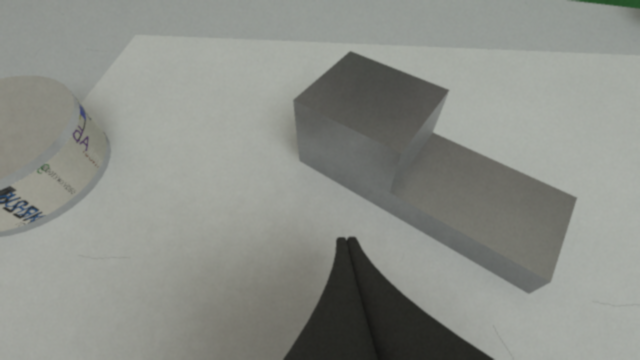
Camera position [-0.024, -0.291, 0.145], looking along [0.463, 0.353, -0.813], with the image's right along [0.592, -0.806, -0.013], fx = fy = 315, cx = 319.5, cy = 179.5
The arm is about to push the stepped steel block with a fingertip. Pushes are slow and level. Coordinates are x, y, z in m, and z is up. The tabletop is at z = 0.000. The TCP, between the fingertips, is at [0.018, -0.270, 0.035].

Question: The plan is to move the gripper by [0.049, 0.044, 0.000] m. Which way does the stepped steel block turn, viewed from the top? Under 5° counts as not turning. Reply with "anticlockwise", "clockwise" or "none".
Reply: clockwise
